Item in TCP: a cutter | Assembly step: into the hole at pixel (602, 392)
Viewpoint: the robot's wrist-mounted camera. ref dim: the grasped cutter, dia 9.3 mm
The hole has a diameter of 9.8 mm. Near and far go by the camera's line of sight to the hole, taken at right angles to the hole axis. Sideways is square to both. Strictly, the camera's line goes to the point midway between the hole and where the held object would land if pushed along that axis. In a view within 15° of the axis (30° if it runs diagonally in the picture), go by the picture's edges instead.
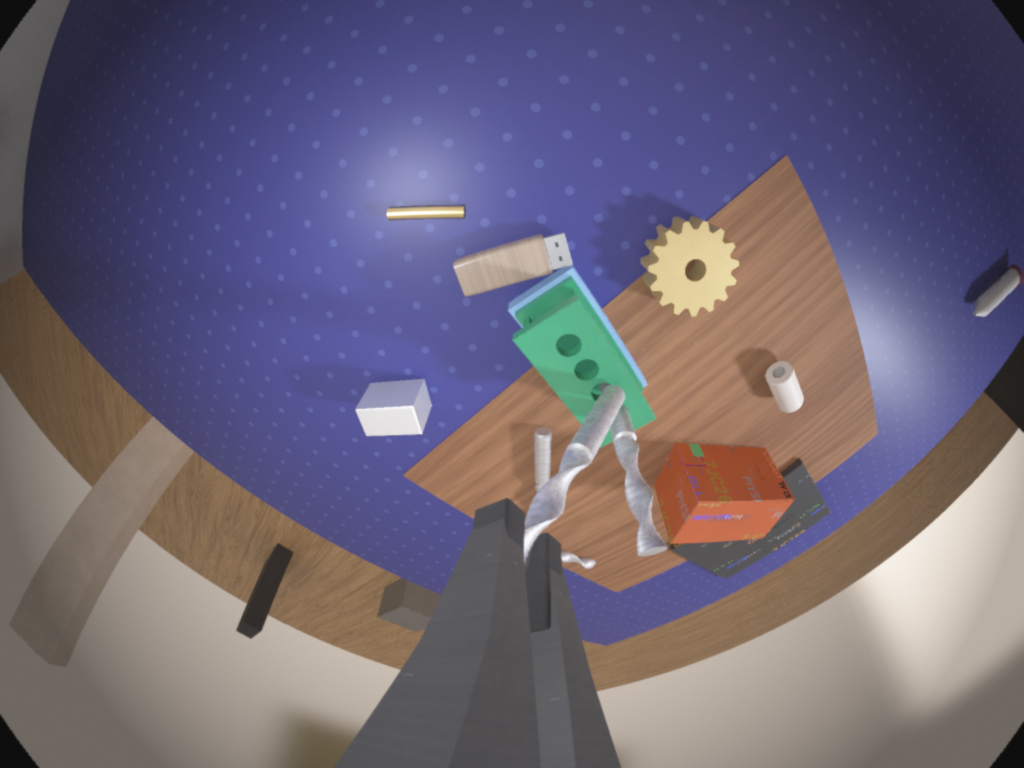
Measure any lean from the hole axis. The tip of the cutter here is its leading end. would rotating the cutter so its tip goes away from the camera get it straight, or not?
no
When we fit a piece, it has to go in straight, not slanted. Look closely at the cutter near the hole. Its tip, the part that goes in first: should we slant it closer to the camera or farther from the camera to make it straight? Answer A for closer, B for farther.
A
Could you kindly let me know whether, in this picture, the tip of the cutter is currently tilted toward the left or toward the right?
The tip is tilted toward the right.
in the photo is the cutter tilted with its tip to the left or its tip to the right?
right
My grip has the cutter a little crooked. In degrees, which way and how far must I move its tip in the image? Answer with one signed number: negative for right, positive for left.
25°
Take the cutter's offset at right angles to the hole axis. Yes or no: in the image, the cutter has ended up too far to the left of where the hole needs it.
No
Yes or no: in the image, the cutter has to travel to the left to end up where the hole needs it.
Yes
